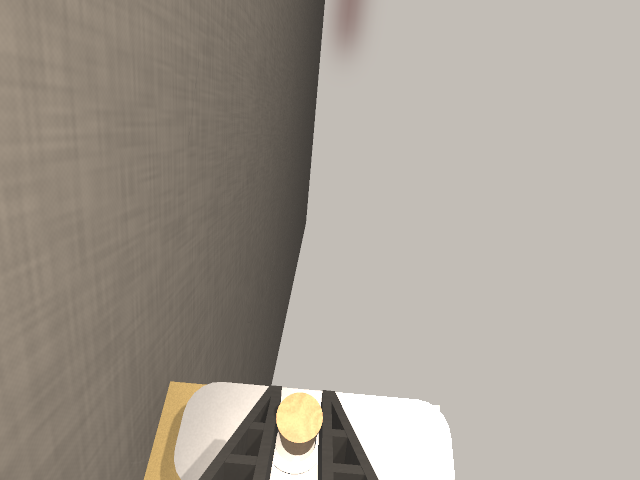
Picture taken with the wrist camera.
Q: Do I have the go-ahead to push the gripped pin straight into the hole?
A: Yes. It's lined up and straight, so slide it straight in.
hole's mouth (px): (295, 438)
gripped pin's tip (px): (297, 435)
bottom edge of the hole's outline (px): (294, 462)
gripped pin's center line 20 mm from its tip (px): (298, 428)
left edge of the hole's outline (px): (274, 438)
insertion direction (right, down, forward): [-0.06, 0.54, 0.84]

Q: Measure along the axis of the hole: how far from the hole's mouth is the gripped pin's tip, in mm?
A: Unclear when looking along the axis: about 0 to 15 mm. A side view would settle it.
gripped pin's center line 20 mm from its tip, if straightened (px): (298, 428)
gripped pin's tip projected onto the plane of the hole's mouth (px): (297, 436)
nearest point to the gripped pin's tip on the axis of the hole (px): (295, 438)
